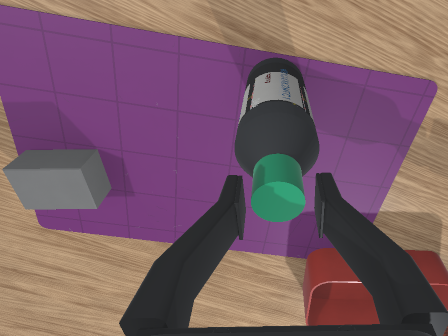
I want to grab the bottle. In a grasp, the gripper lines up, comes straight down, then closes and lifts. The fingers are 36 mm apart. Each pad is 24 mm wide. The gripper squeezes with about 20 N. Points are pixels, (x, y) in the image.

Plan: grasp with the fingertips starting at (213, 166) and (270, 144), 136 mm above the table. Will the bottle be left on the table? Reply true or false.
true
